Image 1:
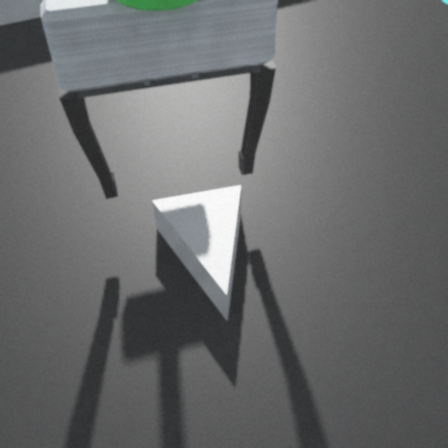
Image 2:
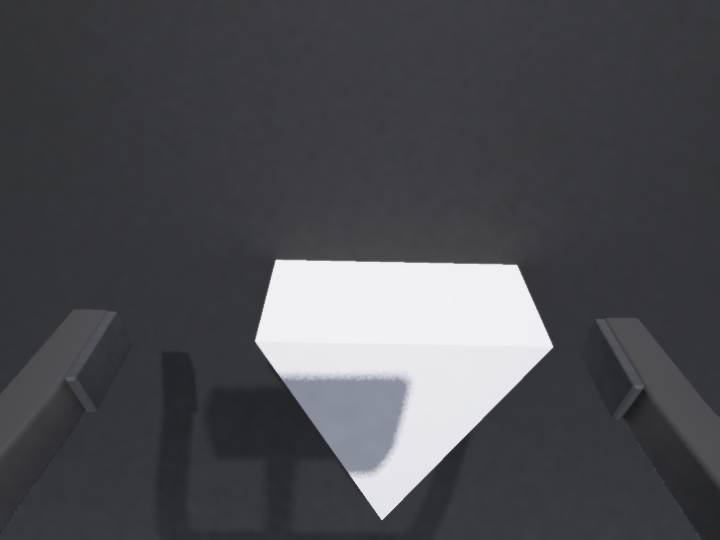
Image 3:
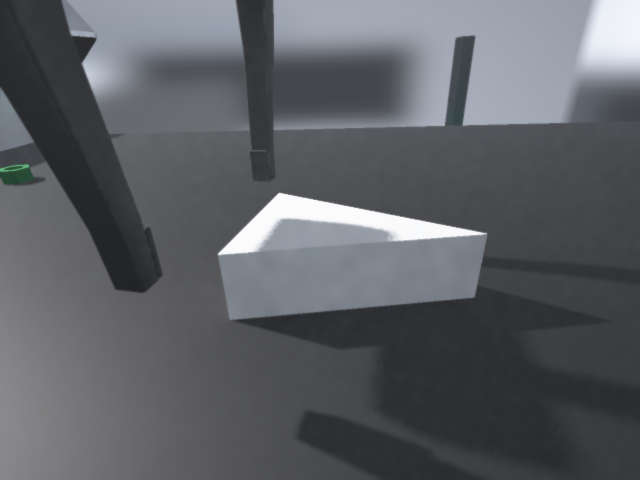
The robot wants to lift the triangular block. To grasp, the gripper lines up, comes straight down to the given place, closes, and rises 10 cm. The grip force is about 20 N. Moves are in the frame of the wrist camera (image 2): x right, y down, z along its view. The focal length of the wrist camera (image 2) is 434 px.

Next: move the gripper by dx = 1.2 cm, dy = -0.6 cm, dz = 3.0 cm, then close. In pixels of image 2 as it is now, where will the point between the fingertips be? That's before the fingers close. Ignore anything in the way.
[396, 297]

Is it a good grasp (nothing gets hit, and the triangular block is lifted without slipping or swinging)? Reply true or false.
true
